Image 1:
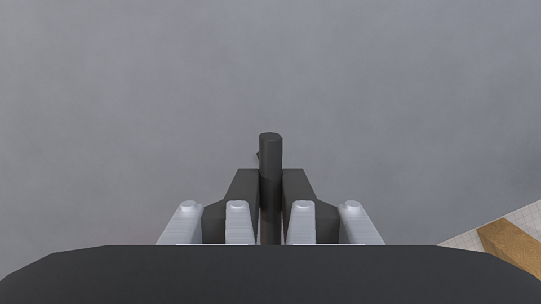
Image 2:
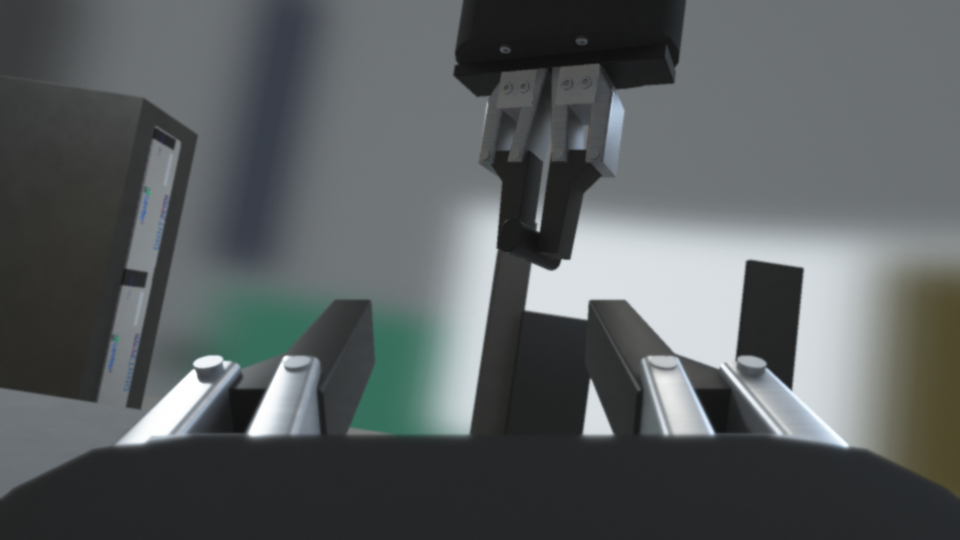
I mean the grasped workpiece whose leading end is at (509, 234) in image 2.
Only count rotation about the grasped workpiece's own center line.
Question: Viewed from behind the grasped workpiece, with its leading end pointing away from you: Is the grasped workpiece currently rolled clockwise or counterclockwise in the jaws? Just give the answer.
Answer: counterclockwise
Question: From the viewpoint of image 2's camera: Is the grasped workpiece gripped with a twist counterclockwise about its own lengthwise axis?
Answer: no
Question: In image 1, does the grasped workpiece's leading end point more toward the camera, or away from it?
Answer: away
